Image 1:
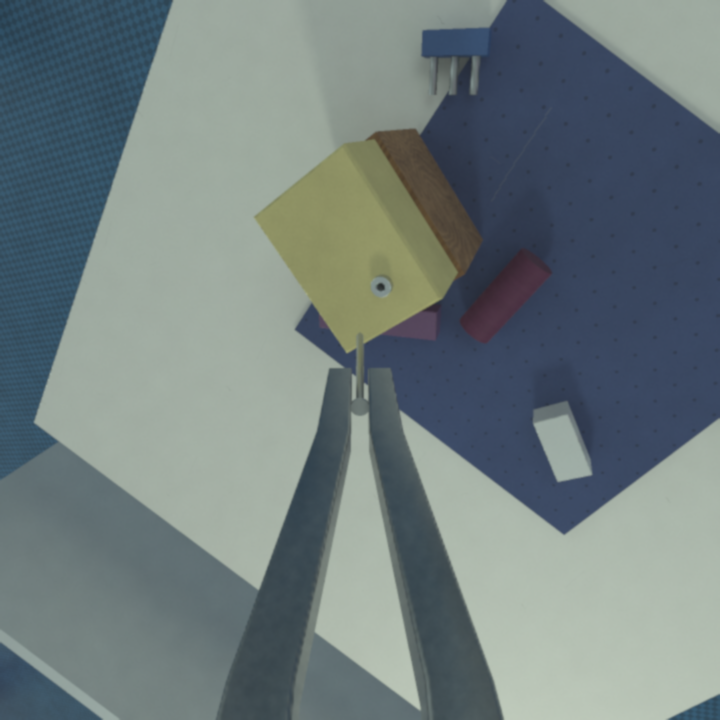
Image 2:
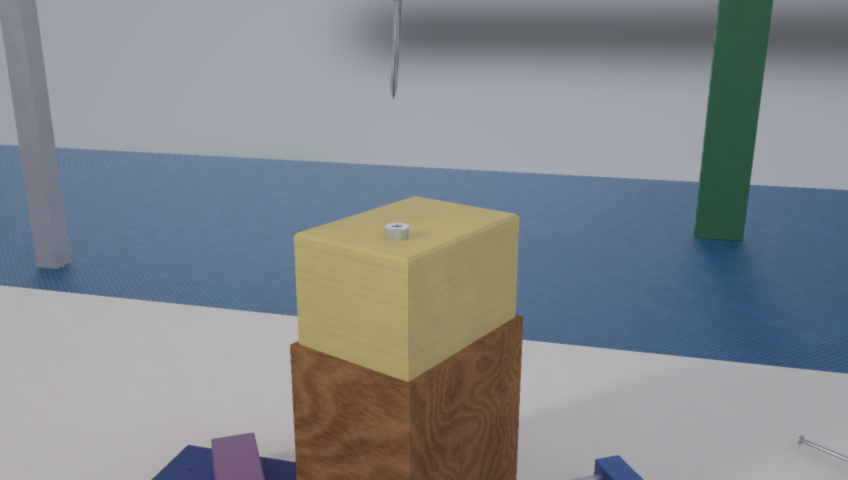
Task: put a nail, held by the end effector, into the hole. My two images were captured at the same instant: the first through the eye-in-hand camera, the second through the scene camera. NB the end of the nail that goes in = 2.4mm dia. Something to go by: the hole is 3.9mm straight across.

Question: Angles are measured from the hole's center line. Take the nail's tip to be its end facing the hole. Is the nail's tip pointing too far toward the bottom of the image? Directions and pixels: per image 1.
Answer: No

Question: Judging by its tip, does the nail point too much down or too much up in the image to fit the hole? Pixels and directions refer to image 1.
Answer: up

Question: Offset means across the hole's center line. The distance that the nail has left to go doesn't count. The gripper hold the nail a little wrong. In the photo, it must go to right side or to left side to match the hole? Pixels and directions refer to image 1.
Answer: Left side

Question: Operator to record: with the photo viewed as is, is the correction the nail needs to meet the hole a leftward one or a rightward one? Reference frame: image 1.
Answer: Leftward

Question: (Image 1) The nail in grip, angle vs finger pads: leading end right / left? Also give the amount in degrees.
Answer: 0°

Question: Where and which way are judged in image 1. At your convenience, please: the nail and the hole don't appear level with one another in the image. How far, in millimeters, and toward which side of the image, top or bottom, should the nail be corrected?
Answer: Toward the top, 3 mm

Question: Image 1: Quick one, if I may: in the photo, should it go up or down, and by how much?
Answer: Up, 3 mm

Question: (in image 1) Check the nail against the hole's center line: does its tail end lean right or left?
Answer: right

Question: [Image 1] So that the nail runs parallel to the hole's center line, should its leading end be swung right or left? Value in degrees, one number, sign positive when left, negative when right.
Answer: -18

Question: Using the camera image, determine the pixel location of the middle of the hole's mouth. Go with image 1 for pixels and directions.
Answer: x=380, y=287

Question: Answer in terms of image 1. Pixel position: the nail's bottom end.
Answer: x=359, y=332

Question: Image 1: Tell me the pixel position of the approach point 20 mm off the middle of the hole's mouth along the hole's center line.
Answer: x=366, y=300

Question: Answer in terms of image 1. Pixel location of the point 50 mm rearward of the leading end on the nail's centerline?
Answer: x=359, y=402

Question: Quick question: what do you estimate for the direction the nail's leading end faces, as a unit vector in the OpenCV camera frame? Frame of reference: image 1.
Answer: [0.00, -0.43, 0.90]

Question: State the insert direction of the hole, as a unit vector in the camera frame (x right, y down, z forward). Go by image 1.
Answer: [0.30, -0.39, 0.87]

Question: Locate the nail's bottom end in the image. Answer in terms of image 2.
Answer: x=393, y=99

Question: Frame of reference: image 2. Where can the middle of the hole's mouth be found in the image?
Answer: x=397, y=225

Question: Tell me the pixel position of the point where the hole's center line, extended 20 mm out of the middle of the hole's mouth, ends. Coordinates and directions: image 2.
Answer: x=396, y=173

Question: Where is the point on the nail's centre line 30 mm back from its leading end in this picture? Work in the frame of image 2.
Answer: x=397, y=13

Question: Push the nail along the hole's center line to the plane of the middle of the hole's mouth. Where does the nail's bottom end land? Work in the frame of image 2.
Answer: x=394, y=230

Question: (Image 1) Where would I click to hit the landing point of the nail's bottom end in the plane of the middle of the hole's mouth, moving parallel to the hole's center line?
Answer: x=392, y=294
